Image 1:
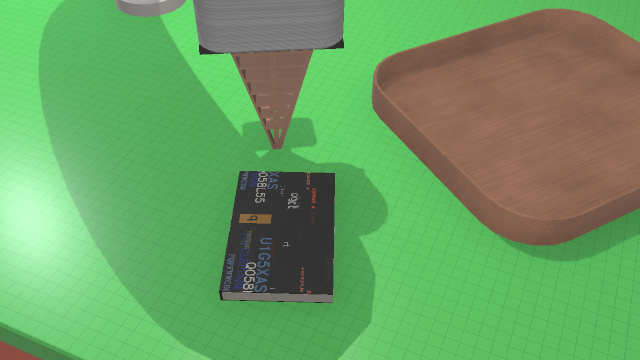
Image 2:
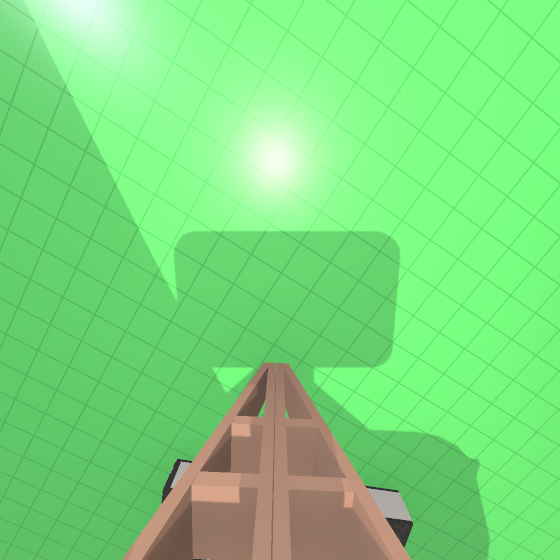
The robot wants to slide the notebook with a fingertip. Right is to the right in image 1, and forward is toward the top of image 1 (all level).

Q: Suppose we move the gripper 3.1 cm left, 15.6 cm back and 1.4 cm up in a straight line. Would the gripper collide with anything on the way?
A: Yes.
